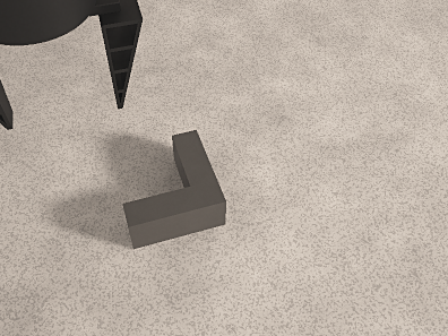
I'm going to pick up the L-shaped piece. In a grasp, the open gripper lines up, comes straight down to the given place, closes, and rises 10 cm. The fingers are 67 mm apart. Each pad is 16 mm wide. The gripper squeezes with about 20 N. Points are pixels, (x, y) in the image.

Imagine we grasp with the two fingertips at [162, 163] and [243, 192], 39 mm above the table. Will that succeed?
No.
